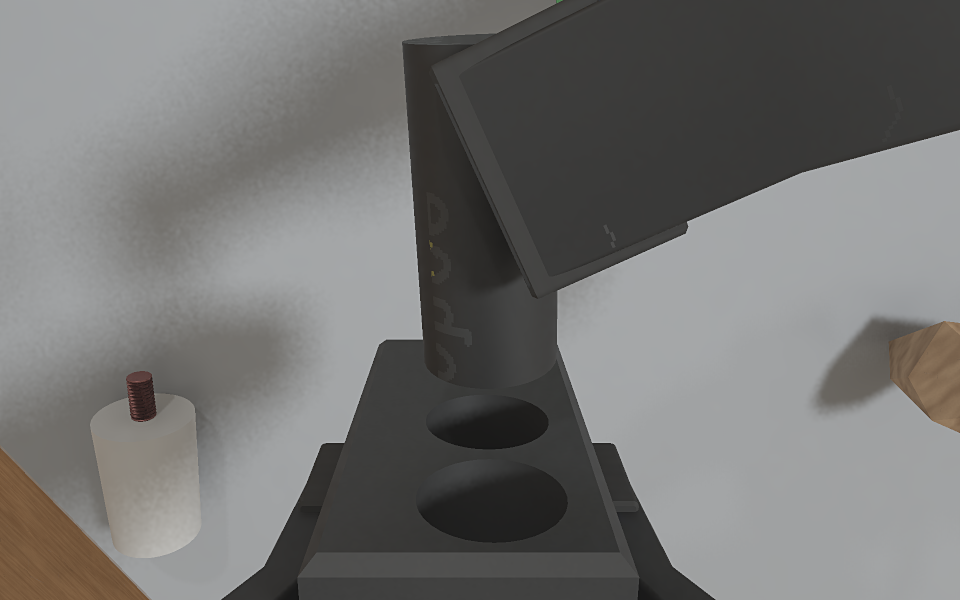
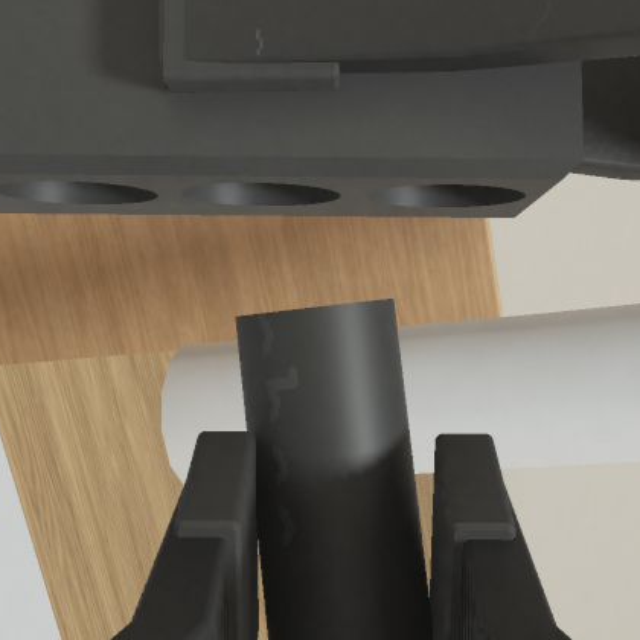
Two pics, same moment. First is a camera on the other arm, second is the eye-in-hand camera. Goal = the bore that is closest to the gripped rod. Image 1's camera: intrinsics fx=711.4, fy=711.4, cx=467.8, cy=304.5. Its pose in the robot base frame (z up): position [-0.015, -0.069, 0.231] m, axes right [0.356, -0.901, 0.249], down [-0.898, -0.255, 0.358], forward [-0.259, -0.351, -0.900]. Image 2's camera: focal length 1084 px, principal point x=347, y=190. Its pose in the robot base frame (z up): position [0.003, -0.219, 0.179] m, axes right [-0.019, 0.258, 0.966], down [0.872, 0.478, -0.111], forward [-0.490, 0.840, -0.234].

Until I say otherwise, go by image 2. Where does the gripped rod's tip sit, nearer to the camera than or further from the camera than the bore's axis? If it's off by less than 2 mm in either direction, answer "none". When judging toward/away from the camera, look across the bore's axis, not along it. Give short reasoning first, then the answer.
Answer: Image 2: tip at x=314, y=307, bore at x=260, y=195
Image 1: tip at x=490, y=355, bore at x=487, y=419
Let g be the gap along the axis, d the offset away from image 2's camera, and s the offset to the right in image 2
s ≈ 6.5 mm
In image 2 it looks 12.9 mm out along the axis: 0.99 g + 0.14 d = 12.9
In image 1 it looks 0.3 mm across the axis (right is positive): -1.0 d - 0.03 s = 0.3
Solving: g = 13.1 mm, d = -0.5 mm
So: none
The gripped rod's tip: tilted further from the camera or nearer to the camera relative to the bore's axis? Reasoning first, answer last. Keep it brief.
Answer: If it were straight, the gripped rod would be seen about 88° from end-on
It's seen about 90° from end-on
Its tail end leans 90 - 88 = 2° further from the camera, so its tip points nearer to the camera
So: Nearer
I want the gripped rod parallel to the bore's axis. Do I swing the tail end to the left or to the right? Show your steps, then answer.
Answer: Tip at x=314, y=307
30 mm back along its center line: x=344, y=574
If it were straight, that would be at x=311, y=578
The difference has a component of 33.4 px to the right
At about 8.93 px/mm, that's 33.4 / 8.93 = 3.7 mm
Its tail end leans asin(3.7 / 30) = 7° that way, so its tip points to the left
So: Left
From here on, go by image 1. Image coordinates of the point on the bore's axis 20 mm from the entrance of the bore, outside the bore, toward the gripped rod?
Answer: x=488, y=294
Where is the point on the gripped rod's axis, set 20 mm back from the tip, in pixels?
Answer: x=486, y=216
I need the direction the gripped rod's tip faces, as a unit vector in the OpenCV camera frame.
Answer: [0.04, 0.91, 0.40]
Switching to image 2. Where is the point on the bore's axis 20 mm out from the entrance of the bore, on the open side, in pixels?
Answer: x=257, y=367
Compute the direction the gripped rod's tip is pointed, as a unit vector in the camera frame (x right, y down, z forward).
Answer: [-0.11, -0.99, 0.11]
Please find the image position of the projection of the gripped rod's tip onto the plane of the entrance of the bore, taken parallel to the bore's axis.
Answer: x=316, y=195
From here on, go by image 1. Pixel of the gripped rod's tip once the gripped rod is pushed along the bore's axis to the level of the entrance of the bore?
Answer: x=489, y=439
